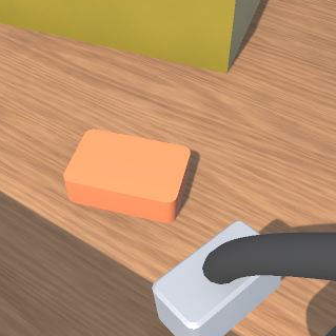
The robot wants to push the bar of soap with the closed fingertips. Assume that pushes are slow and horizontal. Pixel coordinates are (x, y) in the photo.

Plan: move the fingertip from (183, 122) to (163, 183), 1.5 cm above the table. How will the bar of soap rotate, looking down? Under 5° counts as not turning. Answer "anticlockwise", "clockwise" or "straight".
clockwise

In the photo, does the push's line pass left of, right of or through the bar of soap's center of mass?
Right of it

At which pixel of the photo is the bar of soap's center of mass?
(128, 174)

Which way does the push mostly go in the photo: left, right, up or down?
down
